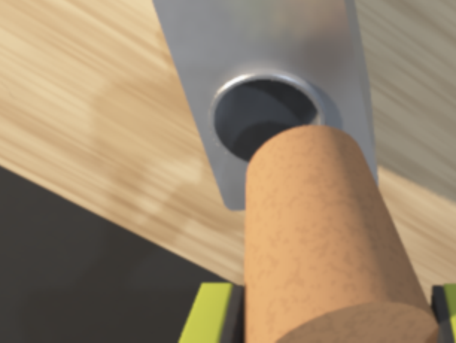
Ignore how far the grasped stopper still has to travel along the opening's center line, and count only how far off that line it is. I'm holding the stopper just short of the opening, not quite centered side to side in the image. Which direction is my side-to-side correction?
Leftward.
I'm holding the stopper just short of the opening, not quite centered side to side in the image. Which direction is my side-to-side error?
Rightward.
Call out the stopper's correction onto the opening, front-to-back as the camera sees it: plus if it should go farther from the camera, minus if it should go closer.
+8.0 mm
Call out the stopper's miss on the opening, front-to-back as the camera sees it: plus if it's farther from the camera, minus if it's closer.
-8.0 mm
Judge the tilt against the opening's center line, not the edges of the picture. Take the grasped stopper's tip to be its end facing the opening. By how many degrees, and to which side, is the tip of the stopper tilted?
13° to the left
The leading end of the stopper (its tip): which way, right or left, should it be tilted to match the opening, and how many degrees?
Right, 13°
